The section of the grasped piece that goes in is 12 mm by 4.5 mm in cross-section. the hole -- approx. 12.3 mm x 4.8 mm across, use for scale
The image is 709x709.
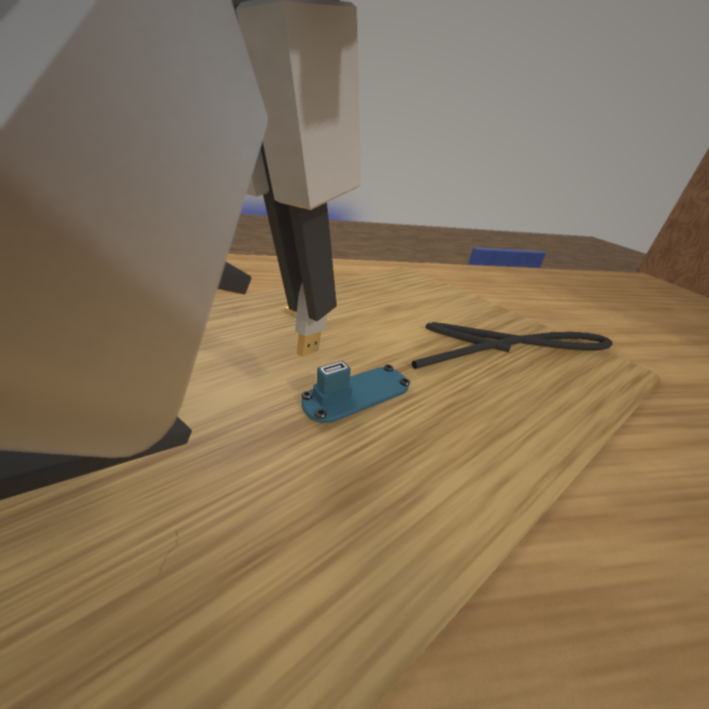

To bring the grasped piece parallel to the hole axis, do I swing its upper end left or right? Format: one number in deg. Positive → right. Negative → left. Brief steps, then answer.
Leading end at (307,352)
10 mm back along its center line: (309,334)
If it were straight, that would be at (307,335)
The difference has a component of 2.1 px right
At about 2.04 px/mm, that's 2.1 / 2.04 = 1.0 mm
Its upper end leans asin(1.0 / 10) = 6° that way, so its leading end points left
So: -6
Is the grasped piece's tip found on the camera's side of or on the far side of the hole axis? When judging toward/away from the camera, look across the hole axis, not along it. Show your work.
Leading end at (307,352), hole at (334,367)
Gap along the axis ≈ 14.3 mm
Pushed straight in, it lands at (307,374)
Its miss has a component of 7.7 px towards the camera
Scale that way ≈ 1.09 px/mm
Offset = 7.7 / 1.09 = 7.1 mm
So: Camera's side
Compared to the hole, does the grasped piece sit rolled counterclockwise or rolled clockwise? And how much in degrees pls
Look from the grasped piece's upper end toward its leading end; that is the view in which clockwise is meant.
Counterclockwise, 21 deg
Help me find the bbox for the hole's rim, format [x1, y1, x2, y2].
[322, 362, 345, 373]
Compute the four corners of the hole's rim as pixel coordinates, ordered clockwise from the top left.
(322,368), (341,362), (345,367), (326,373)
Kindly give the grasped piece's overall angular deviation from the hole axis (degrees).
9 deg
